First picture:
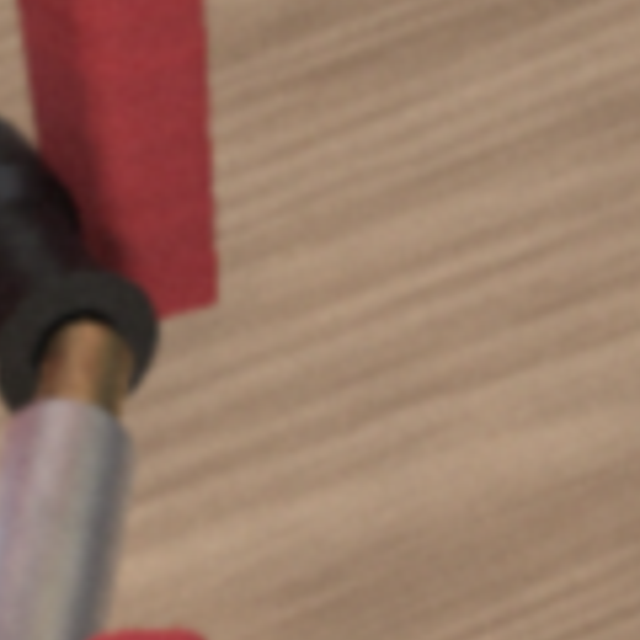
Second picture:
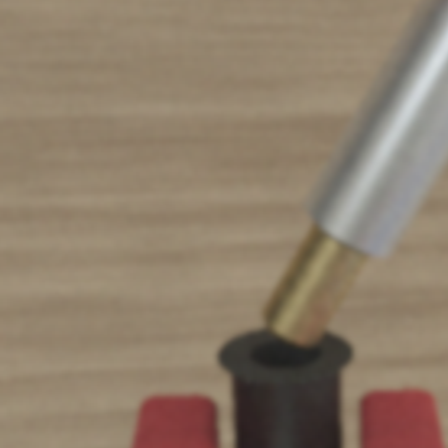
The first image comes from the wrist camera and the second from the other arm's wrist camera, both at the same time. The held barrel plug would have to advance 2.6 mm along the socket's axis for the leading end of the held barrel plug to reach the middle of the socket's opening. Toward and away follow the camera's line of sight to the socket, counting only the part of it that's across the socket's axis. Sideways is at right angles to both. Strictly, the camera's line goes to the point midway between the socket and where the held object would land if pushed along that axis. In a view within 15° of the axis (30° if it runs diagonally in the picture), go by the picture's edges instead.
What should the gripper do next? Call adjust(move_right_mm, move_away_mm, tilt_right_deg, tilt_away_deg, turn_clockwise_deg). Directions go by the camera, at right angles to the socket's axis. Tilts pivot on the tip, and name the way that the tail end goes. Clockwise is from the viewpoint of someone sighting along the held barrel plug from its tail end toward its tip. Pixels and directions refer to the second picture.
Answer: adjust(0.0, 1.5, -30, -1, 0)
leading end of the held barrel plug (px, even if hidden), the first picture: (90, 351)
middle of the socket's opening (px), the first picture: (76, 351)
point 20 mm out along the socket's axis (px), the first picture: (205, 518)
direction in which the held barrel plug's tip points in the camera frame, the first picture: [0.09, -0.67, 0.74]
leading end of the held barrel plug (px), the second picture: (284, 334)
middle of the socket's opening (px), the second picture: (285, 354)
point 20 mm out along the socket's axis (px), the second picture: (277, 132)
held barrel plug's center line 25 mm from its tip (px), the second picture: (433, 83)
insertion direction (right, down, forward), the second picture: [-0.01, 0.90, 0.44]
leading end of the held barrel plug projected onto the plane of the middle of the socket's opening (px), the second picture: (285, 361)
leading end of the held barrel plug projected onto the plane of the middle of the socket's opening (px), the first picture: (74, 331)
